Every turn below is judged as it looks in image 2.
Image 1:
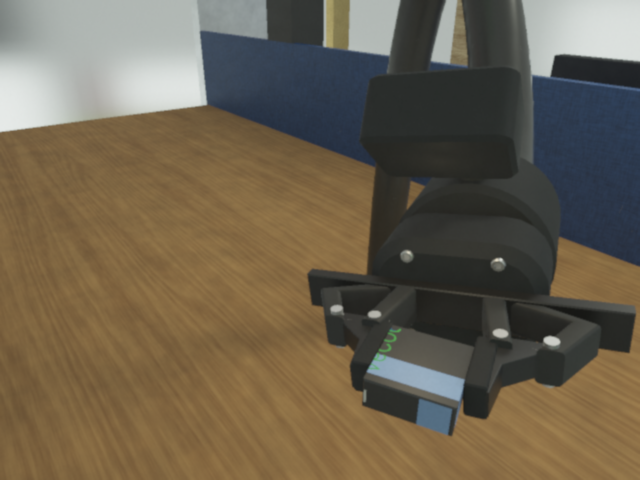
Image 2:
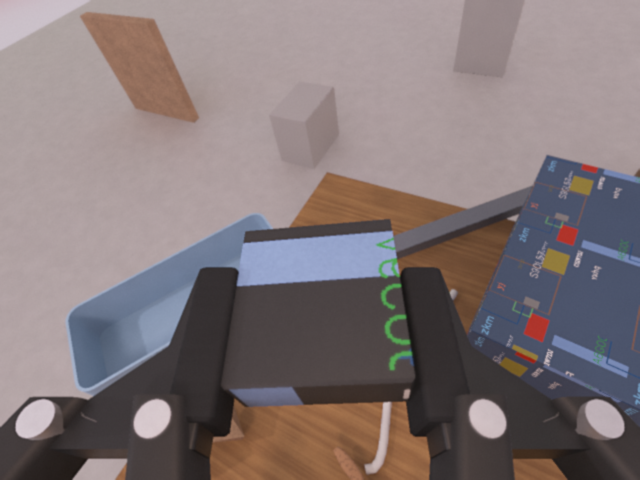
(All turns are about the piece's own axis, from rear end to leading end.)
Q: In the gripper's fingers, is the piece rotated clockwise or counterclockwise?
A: counterclockwise
